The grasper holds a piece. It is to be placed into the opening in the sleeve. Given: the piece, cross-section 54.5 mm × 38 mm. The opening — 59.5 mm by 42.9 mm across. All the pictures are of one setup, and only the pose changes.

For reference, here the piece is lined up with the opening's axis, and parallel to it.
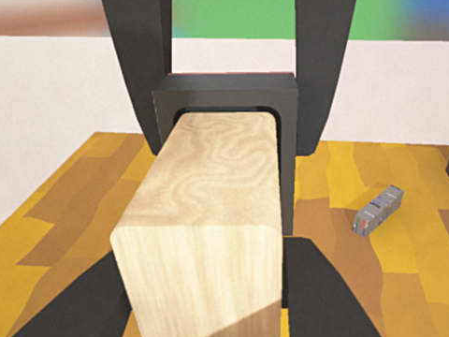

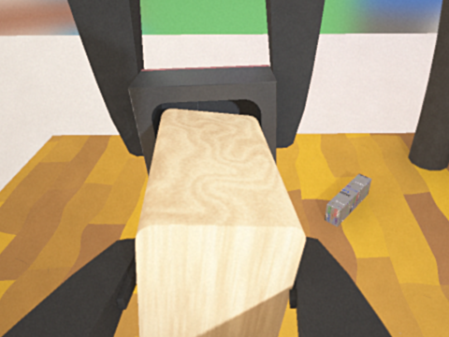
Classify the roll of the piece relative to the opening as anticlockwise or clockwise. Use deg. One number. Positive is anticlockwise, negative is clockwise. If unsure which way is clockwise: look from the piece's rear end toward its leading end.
-9.9
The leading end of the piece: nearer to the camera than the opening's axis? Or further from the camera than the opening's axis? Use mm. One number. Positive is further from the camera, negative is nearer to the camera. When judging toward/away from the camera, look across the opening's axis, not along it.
+1.7
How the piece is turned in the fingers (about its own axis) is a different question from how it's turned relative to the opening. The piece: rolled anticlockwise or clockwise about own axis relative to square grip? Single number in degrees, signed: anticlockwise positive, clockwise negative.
-10.0
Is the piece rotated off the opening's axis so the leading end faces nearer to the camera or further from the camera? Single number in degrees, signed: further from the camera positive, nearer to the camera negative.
+0.5
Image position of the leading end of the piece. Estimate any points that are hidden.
(207, 173)
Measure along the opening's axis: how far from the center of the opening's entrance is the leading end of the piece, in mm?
1.7 mm

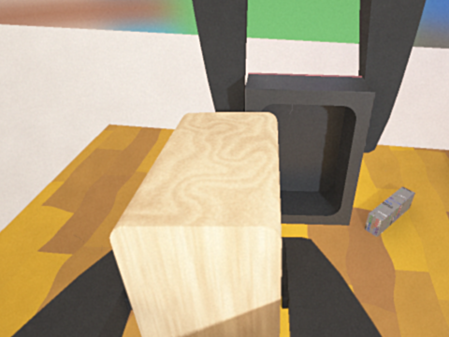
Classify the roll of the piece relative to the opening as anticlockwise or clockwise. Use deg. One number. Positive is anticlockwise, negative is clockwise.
+2.2
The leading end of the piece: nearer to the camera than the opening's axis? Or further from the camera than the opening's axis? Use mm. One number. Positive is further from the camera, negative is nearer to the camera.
-5.2
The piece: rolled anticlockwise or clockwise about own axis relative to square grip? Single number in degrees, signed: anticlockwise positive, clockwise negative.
0.0
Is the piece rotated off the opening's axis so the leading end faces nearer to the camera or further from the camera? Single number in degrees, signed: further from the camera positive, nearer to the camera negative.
-0.1
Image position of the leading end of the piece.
(232, 173)
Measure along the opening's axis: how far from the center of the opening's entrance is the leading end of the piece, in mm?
16.0 mm

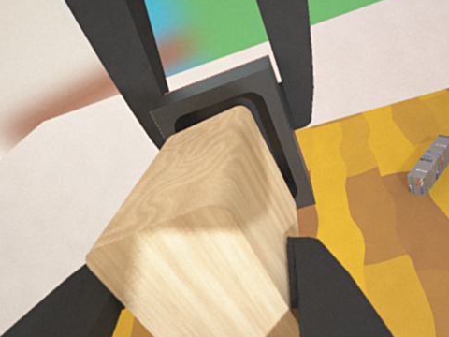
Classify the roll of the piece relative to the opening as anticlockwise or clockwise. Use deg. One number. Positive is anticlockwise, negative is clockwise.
+5.0
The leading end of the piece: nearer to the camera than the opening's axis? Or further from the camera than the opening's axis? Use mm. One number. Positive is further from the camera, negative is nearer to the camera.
-0.7
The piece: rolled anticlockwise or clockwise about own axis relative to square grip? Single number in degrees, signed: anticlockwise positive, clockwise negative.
+24.1
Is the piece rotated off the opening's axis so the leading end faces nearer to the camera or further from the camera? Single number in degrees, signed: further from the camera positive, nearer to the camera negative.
+1.8
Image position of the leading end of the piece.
(234, 176)
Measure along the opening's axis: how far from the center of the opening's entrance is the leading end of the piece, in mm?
15.2 mm

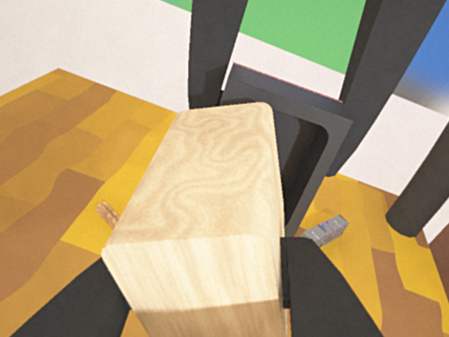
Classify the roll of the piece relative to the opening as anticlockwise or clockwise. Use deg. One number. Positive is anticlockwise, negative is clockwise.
+26.4
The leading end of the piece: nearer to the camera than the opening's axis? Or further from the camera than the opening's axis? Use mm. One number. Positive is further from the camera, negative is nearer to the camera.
-6.8
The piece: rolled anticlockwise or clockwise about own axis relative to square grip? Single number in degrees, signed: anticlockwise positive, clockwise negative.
+6.3
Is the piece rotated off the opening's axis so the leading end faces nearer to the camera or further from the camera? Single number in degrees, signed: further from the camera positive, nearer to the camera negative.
-4.5
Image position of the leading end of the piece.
(234, 166)
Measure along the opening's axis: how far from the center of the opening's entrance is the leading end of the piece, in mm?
9.3 mm
